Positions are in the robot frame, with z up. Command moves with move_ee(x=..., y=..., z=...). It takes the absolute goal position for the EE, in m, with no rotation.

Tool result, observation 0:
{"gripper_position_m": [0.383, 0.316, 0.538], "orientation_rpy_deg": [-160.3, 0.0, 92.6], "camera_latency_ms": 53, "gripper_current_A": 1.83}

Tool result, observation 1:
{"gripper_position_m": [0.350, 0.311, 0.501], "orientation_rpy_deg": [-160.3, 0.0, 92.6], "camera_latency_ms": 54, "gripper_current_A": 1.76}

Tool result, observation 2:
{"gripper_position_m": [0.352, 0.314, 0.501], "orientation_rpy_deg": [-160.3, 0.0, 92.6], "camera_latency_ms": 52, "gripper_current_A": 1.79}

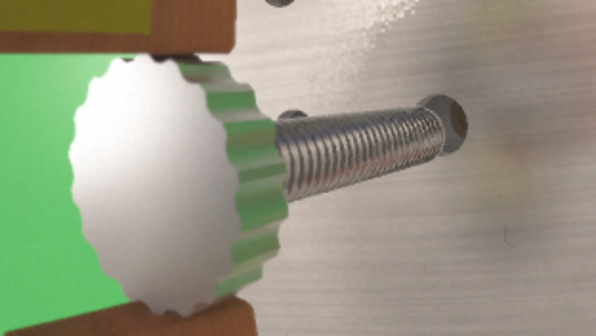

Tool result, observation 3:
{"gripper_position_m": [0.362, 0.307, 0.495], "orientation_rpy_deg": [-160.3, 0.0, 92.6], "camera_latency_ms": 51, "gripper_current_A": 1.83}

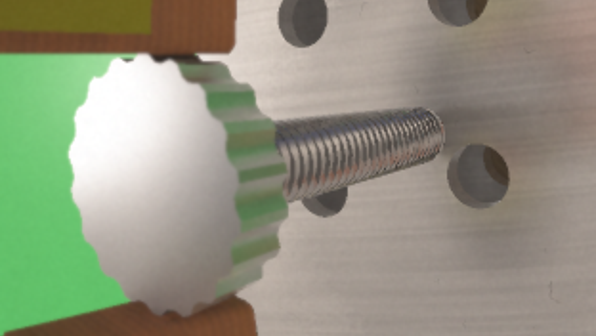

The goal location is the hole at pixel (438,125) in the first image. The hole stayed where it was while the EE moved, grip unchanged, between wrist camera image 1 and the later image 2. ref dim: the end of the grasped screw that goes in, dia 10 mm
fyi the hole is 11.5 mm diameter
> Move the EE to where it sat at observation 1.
move_ee(x=0.350, y=0.311, z=0.501)
